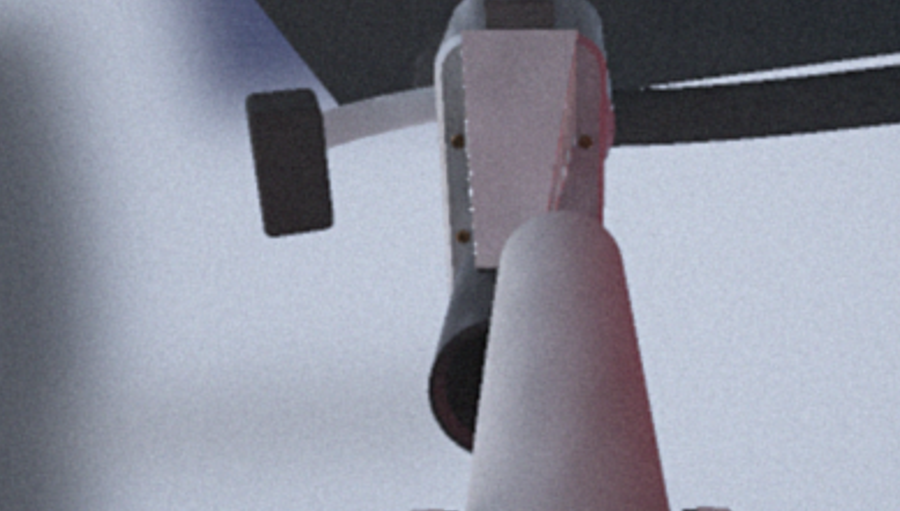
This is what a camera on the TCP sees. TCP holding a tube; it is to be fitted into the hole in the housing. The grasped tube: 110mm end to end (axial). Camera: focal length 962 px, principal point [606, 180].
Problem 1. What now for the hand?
Shift the tube 9.2 mm to the left and 31.4 mm away from the viewer. Then slide it straight in.
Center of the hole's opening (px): [509, 391]
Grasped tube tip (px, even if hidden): [561, 267]
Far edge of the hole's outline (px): [506, 449]
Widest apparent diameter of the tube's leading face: 111 px
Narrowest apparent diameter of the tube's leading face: 102 px
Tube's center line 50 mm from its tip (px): [564, 391]
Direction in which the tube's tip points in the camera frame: [-0.05, -0.29, 0.95]
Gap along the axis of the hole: 4.8 mm
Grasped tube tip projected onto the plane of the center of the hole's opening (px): [561, 258]
